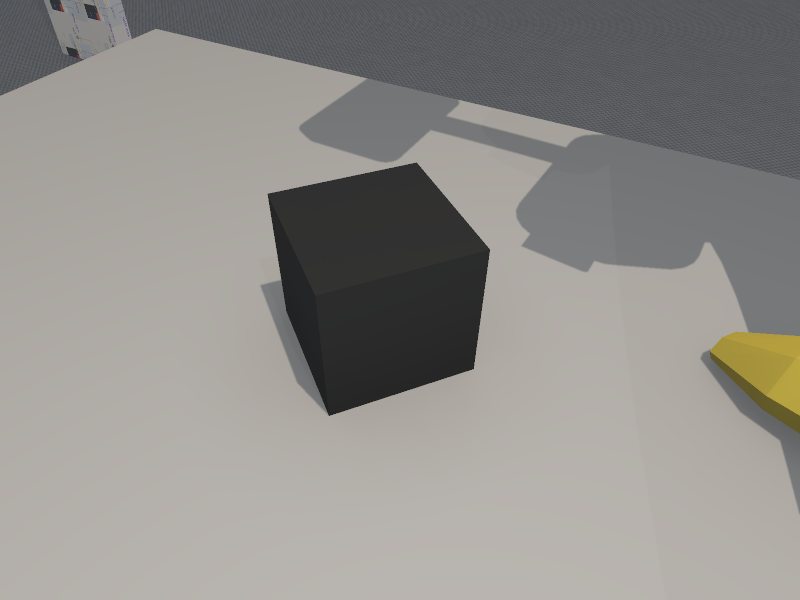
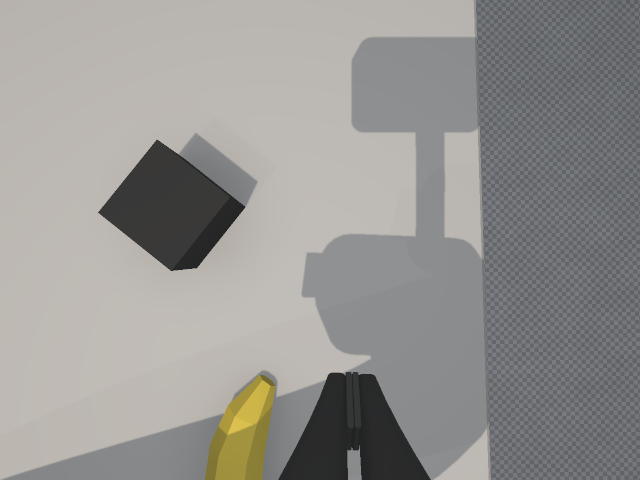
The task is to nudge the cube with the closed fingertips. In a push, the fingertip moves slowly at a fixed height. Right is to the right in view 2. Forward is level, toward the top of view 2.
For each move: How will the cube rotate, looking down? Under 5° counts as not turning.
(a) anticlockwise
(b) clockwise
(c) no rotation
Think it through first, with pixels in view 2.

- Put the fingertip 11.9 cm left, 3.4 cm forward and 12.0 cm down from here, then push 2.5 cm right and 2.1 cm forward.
Center of mass: (178, 209)
Path: (123, 260) to (168, 224)
The line of the push goes through the center of mass.
That leaves almost no lever to turn it.
Answer: c
